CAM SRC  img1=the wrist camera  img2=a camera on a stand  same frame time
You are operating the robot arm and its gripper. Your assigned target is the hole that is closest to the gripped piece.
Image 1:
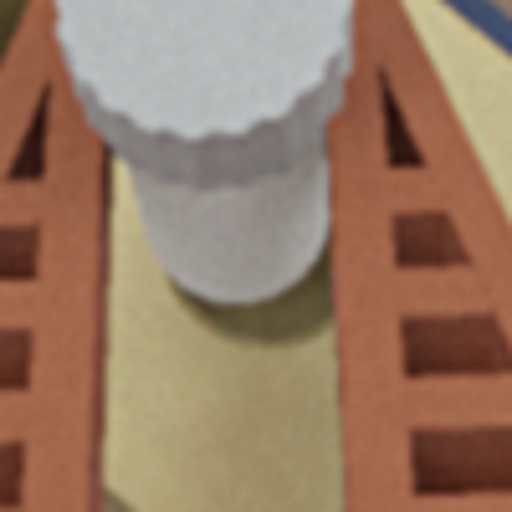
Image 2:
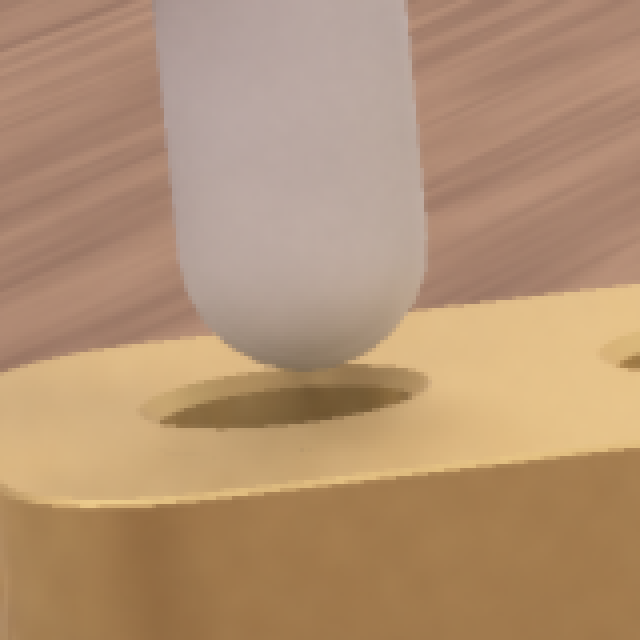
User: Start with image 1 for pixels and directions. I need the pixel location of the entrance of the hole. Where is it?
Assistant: (269, 242)
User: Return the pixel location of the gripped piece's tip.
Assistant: (239, 232)
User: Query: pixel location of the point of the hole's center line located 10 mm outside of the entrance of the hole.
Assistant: (266, 202)
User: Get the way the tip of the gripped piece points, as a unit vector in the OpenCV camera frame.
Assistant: [0.04, 0.45, 0.89]
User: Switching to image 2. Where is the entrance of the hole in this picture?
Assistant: (284, 396)
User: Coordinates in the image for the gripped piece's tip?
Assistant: (314, 366)
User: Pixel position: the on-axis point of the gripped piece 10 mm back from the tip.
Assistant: (296, 183)
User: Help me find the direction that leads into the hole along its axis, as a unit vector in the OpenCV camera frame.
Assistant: [0.09, 0.95, 0.31]
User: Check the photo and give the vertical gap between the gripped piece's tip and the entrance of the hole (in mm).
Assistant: 1.2
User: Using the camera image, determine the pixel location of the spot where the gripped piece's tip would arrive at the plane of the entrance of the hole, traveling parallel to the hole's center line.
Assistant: (316, 388)
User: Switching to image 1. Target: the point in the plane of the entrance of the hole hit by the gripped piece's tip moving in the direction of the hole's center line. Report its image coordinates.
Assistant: (240, 236)
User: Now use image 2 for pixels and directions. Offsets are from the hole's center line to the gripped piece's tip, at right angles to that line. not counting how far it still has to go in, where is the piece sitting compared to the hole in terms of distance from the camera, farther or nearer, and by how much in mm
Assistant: farther, 1.3 mm
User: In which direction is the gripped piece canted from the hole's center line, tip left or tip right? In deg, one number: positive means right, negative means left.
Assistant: -1
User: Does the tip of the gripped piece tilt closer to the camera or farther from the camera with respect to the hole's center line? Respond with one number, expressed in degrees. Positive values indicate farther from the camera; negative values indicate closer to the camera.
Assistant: -1
